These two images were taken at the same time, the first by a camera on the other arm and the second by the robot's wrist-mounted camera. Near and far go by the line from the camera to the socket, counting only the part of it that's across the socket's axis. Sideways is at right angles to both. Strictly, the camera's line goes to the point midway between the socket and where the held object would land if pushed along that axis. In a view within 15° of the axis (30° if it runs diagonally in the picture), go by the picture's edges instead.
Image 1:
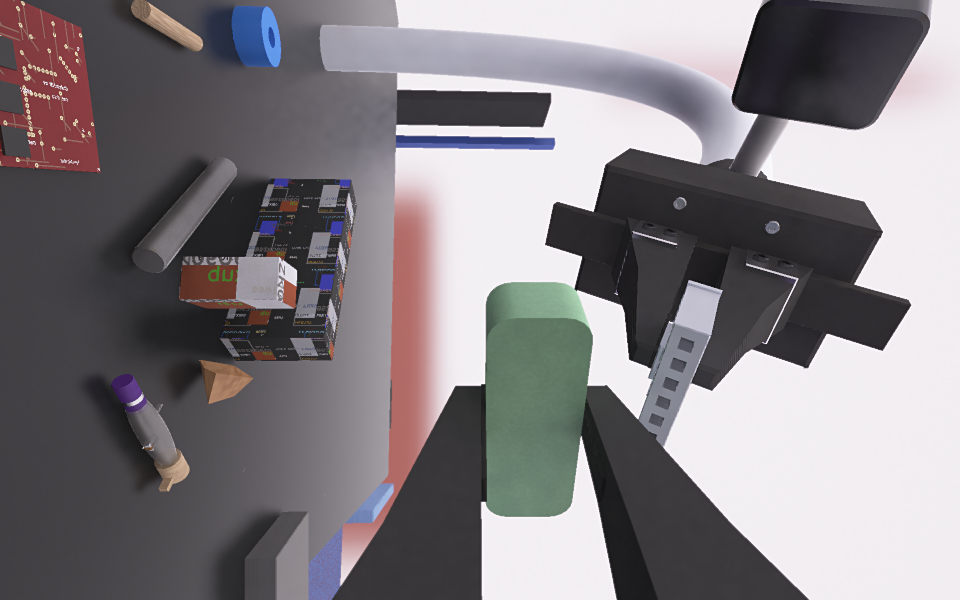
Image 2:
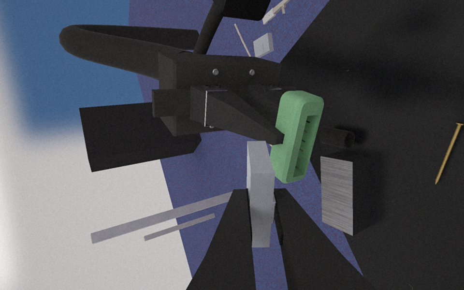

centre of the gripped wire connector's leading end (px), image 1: (666, 393)
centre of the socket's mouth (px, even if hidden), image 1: (519, 389)
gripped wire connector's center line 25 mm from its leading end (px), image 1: (680, 348)
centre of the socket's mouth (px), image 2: (305, 147)
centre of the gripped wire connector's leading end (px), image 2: (255, 174)
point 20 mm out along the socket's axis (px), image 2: (332, 163)
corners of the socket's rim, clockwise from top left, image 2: (307, 115), (319, 114), (303, 174), (292, 177)
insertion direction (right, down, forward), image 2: [-0.47, -0.42, 0.78]
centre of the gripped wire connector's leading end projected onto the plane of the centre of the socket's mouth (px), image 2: (248, 168)
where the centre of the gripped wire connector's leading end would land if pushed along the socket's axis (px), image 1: (675, 410)
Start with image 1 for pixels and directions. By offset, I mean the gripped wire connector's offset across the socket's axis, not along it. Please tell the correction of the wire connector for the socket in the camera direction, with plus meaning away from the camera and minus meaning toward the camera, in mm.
-19.1 mm
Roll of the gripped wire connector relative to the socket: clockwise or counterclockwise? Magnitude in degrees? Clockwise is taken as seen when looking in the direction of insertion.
counterclockwise, 7 degrees
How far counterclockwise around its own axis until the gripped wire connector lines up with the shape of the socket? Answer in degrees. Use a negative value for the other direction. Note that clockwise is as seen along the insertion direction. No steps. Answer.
-7
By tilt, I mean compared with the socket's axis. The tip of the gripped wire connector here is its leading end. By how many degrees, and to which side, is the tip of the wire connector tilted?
24° to the left
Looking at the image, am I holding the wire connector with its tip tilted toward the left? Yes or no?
Yes
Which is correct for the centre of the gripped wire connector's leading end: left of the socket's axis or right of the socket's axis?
right
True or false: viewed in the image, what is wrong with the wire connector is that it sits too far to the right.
True
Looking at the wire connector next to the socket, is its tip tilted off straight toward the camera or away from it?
Its tip is tilted off toward the camera.
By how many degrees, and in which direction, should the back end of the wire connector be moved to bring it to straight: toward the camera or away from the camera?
13°, toward the camera
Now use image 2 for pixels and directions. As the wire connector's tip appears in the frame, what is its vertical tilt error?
Tip tilted up
